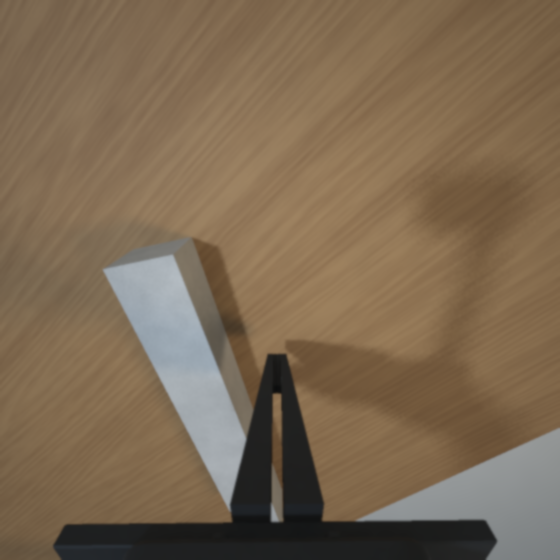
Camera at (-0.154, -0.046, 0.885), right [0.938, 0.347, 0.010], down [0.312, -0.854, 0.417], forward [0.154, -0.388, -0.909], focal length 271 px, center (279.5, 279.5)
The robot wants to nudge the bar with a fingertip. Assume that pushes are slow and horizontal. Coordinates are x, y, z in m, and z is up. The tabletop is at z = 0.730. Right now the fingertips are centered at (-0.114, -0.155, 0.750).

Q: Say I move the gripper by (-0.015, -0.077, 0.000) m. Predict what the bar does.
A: It slides along with almost no turn.

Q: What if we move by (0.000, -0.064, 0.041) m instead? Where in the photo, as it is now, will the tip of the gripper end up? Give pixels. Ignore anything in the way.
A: (239, 487)

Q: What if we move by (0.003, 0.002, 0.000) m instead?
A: (282, 355)
